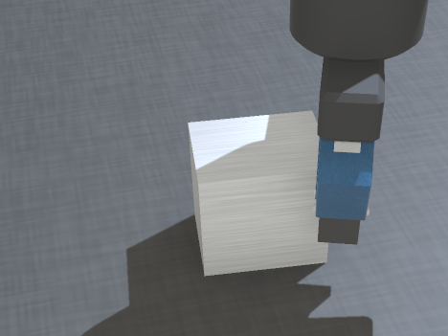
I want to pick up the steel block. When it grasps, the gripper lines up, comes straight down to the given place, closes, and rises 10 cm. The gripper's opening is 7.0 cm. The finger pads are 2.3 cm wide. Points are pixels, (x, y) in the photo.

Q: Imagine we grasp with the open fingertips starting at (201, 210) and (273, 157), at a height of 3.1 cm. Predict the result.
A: A finger hits the steel block on the way in.
